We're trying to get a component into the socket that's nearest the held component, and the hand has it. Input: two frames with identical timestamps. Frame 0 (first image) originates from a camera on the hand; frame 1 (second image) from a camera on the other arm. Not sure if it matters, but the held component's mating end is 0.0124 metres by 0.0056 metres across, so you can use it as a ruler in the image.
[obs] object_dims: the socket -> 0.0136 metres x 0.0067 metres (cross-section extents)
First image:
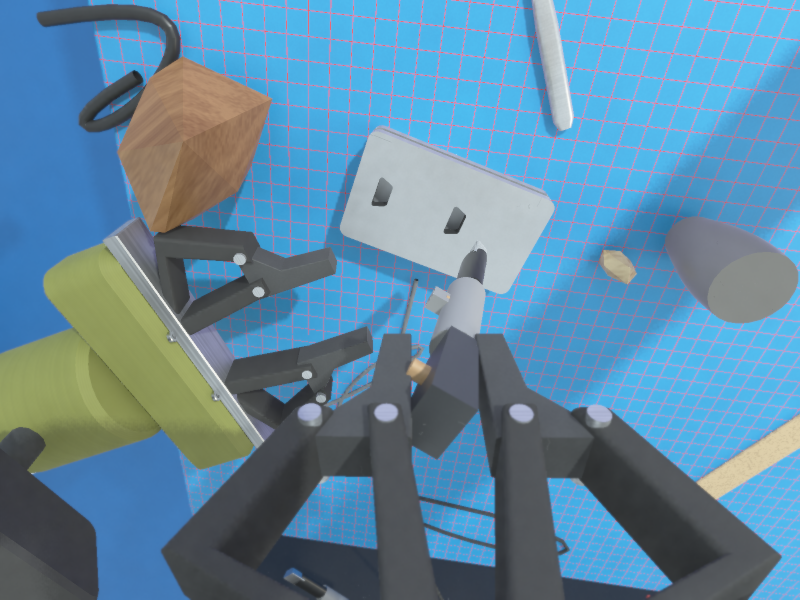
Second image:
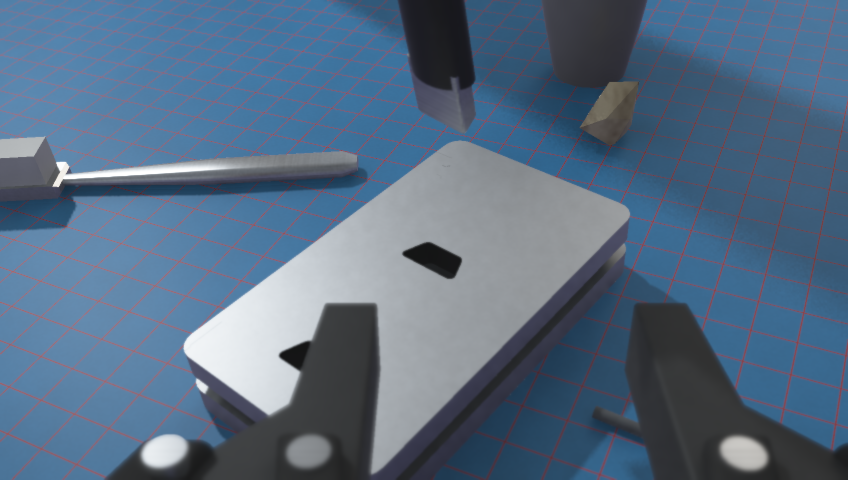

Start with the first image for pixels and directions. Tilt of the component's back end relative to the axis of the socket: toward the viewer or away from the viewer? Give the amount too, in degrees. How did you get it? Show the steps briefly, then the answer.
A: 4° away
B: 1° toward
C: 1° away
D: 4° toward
Tip at (475, 255)
50 mm back along its center line: (460, 315)
If it were straight, that would be at (484, 324)
The difference has a component of 9.9 px toward the viewer
At about 2.87 px/mm, that's 9.9 / 2.87 = 3.4 mm
Its back end leans asin(3.4 / 50) = 4° that way, so its tip points away from the viewer
So: D
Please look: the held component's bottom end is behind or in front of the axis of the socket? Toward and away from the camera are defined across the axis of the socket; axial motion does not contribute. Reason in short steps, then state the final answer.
The first image: tip at (475, 255), socket at (455, 222)
The second image: tip at (450, 114), socket at (435, 258)
Let g be the gap along the axis, d the offset away from the first image's camera, and s the offset to the right in the first image
s ≈ 7.0 mm
In the first image it looks 13.2 mm out along the axis: 0.34 g + 0.94 d - 0.05 s = 13.2
In the second image it looks 26.5 mm out along the axis: 0.75 g - 0.15 d + 0.65 s = 26.5
Solving: g = 30.0 mm, d = 3.6 mm
So: Behind
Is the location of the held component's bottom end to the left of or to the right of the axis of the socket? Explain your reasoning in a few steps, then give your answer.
Tip at (475, 255), socket at (455, 222)
Gap along the axis ≈ 30.2 mm
Pushed straight in, it lands at (471, 227)
Its miss has a component of 15.8 px to the right
Scale that way ≈ 2.26 px/mm
Offset = 15.8 / 2.26 = 7.0 mm
So: Right
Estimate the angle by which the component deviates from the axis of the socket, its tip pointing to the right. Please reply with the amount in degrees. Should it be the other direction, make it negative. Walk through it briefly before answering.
Tip at (475, 255)
50 mm back along its center line: (460, 315)
If it were straight, that would be at (484, 324)
The difference has a component of 23.1 px to the left
At about 3.43 px/mm, that's 23.1 / 3.43 = 6.7 mm
Its back end leans asin(6.7 / 50) = 8° that way, so its tip points to the right
So: 8
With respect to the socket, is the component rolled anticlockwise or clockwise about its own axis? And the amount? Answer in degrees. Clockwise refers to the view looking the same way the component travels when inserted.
6° clockwise
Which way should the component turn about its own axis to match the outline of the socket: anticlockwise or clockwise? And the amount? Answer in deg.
6° anticlockwise
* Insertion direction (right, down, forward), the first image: [0.09, -0.49, 0.87]
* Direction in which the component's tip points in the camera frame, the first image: [0.23, -0.44, 0.87]
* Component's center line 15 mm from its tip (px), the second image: (438, 48)
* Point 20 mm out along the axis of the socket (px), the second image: (429, 179)
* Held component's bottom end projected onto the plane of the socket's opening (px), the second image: (457, 237)
